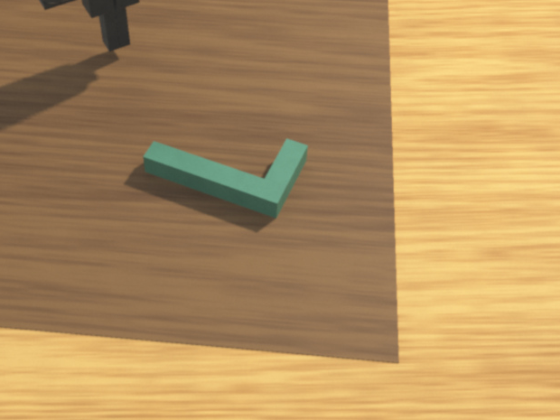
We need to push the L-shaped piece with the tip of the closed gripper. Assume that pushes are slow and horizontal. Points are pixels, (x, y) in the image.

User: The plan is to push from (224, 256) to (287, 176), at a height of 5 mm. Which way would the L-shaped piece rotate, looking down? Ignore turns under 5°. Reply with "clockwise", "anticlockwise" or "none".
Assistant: anticlockwise

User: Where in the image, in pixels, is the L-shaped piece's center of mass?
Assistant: (234, 176)
